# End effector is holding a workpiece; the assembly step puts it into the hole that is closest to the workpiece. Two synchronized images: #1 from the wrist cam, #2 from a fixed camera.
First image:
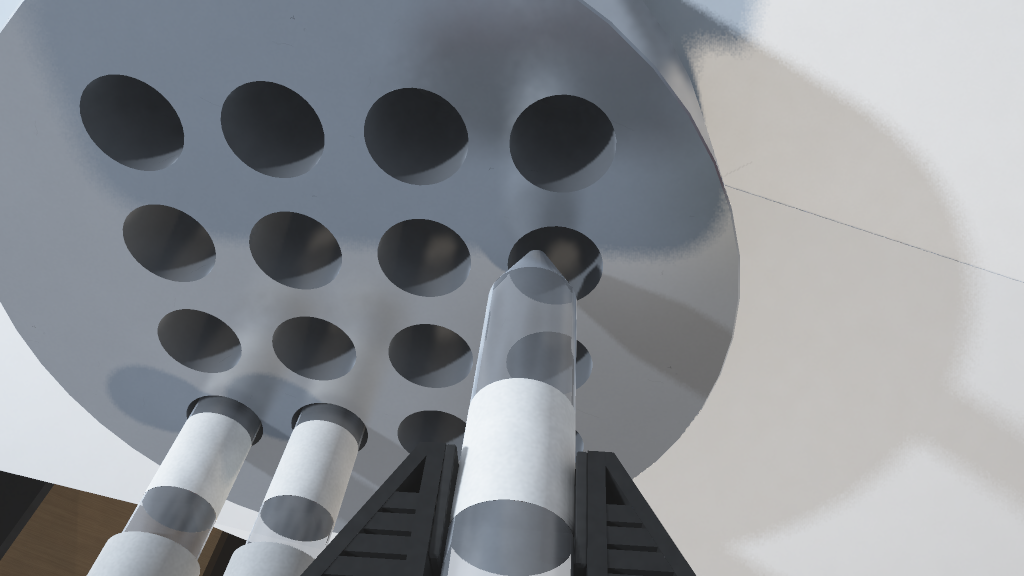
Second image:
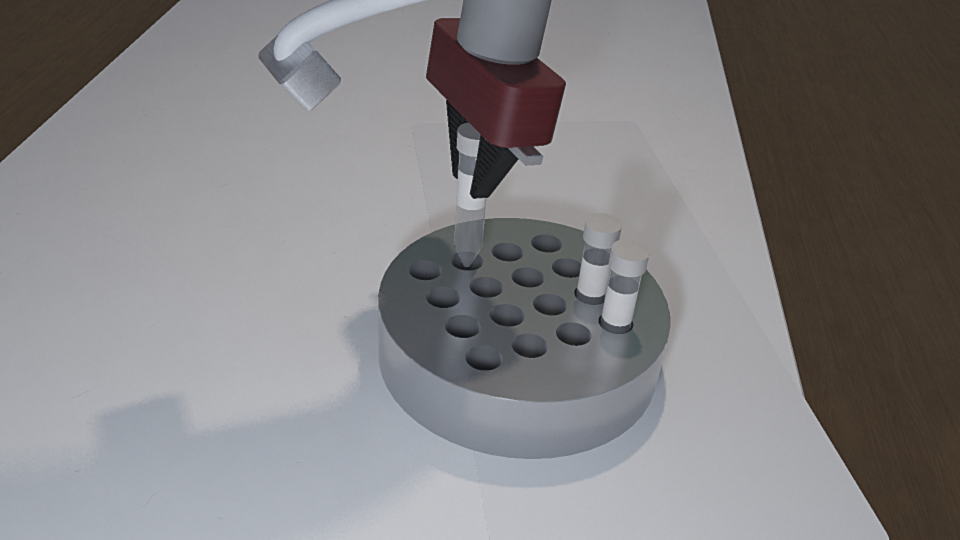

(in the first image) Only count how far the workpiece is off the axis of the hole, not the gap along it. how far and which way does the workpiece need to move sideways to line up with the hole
4.4 mm right
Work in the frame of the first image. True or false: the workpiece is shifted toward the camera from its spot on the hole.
True
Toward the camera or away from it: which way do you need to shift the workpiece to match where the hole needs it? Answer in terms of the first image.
Away
